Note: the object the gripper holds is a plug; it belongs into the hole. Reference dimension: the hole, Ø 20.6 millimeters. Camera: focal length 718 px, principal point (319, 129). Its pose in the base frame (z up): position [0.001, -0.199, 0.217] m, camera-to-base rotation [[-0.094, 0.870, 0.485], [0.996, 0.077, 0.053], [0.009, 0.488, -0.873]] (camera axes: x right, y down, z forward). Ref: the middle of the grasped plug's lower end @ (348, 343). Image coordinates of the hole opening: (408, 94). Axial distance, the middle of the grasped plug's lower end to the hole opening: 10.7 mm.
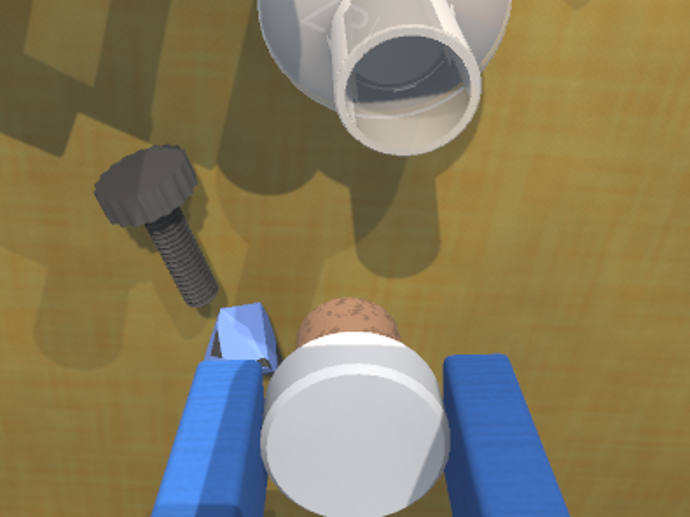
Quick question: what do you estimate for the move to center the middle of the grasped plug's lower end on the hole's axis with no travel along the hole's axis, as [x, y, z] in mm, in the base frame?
[-45.6, 5.1, 0.0]
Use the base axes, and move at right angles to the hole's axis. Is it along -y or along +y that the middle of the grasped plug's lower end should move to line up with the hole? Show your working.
Move right ≈ 15.6 mm, along [-0.23, 0.97, 0.00]
Move farther from the camera ≈ -43.2 mm, along [0.97, 0.23, 0.00]
y: 15.6 × 0.97 + -43.2 × 0.23 = 5.2 mm
So: +y
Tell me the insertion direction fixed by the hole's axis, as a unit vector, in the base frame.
[0.00, 0.00, -1.00]
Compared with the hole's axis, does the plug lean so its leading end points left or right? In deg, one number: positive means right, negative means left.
-1
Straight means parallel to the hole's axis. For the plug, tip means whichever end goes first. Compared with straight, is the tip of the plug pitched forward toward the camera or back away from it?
The tip is pitched back away from the camera.
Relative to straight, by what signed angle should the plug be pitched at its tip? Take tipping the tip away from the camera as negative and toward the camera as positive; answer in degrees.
+12°
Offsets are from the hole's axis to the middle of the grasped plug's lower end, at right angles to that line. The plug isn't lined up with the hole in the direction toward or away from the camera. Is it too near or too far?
Too far
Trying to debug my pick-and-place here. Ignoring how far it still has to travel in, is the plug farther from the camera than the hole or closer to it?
Farther
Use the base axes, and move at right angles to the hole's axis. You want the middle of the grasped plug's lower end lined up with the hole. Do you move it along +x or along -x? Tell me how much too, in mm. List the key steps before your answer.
Move right ≈ 15.6 mm, along [-0.23, 0.97, 0.00]
Move farther from the camera ≈ -43.2 mm, along [0.97, 0.23, 0.00]
x: 15.6 × -0.23 + -43.2 × 0.97 = -45.5 mm
So: 45.5 mm -x
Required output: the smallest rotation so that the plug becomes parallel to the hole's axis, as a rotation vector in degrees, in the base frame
[-1, 11, 0]
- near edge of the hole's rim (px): (402, 36)
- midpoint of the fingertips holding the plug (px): (353, 411)
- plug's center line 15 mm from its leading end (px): (352, 398)
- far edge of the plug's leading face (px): (355, 387)
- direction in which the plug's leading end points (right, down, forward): [0.00, -0.30, 0.95]
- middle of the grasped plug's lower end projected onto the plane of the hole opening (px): (346, 302)
